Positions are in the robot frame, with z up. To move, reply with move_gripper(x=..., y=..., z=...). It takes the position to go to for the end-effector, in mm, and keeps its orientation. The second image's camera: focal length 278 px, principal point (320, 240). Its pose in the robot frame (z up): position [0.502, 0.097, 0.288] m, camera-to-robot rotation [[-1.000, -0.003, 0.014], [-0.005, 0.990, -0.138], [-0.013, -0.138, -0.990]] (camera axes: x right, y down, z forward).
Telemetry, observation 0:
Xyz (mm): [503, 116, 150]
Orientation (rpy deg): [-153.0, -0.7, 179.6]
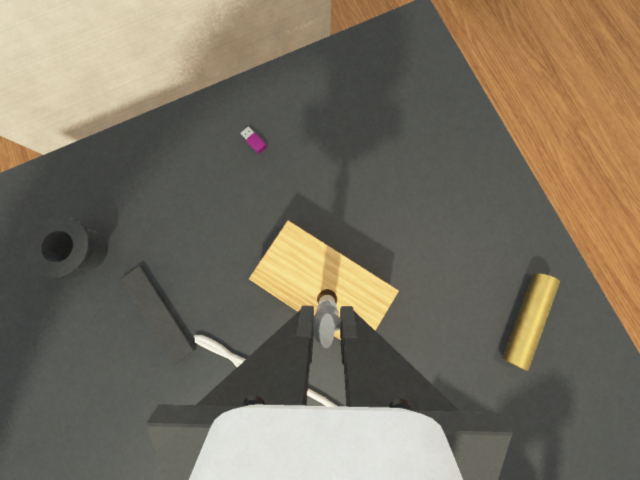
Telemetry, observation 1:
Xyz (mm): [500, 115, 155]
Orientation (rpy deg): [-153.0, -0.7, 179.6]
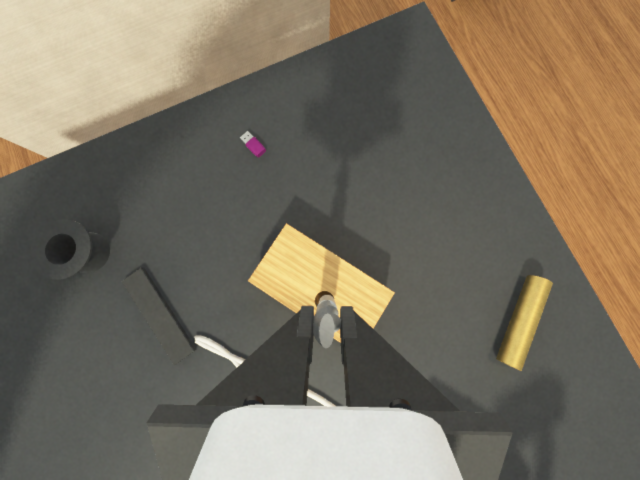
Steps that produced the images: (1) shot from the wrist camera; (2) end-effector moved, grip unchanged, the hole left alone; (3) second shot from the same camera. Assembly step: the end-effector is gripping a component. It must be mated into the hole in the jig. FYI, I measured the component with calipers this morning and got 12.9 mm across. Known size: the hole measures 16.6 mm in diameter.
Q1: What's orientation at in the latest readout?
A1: [-153.0, -0.7, 179.6]
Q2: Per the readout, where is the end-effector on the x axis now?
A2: 500 mm
